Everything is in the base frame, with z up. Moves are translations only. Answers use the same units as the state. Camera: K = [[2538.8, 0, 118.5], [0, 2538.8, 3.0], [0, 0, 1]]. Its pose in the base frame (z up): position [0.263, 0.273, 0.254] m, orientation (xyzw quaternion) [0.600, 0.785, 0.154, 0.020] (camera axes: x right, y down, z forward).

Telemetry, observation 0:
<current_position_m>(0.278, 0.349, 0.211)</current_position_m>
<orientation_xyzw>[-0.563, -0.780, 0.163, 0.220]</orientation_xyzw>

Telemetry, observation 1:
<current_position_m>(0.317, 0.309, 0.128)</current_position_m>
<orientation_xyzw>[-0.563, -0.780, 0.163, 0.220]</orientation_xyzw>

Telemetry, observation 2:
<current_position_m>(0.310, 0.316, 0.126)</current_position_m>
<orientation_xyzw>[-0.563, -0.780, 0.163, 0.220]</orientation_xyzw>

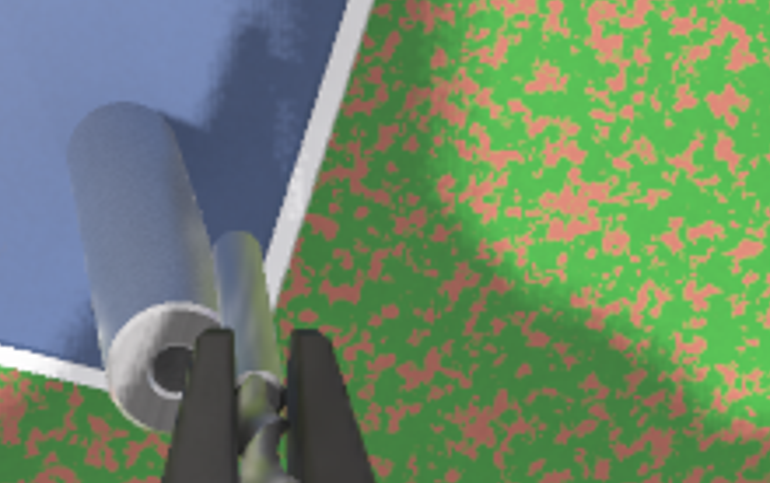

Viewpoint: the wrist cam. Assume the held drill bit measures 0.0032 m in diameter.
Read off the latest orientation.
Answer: [-0.563, -0.780, 0.163, 0.220]

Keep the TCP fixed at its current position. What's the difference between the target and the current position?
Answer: (0.000, 0.000, 0.000)

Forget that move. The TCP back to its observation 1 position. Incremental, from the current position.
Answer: (0.007, -0.007, 0.002)

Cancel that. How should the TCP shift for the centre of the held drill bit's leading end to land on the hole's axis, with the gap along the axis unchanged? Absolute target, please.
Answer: (0.321, 0.316, 0.126)
